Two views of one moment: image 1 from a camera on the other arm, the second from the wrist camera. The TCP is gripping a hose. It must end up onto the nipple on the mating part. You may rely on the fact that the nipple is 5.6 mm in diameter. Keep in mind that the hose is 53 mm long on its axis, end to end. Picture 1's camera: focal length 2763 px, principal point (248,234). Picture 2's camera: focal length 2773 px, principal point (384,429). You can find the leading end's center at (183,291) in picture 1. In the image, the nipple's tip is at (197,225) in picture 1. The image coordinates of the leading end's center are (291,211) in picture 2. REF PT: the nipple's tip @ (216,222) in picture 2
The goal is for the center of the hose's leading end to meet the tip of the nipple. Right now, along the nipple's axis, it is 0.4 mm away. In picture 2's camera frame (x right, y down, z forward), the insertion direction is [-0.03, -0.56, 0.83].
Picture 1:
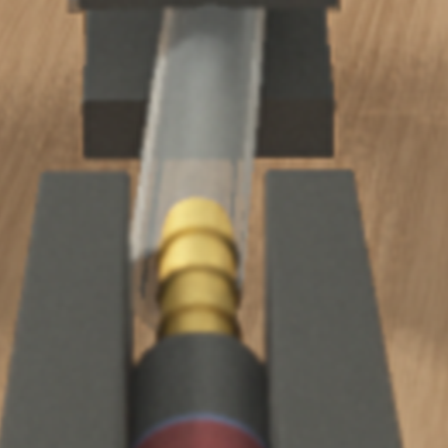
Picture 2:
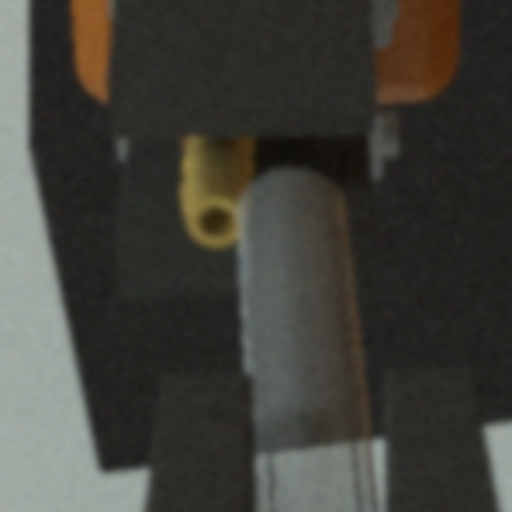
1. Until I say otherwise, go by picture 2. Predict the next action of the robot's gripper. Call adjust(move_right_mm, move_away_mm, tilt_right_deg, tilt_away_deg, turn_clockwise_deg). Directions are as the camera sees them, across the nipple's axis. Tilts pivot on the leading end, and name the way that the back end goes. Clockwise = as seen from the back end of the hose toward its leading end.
adjust(-5.7, 1.3, -3, -3, 0)
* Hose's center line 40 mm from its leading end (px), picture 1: (213,25)
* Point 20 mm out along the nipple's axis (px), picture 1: (196,74)
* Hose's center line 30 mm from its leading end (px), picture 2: (311,451)
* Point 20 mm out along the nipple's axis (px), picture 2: (210,362)
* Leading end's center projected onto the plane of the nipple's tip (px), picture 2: (291,209)
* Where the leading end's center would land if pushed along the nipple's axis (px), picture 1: (183,294)
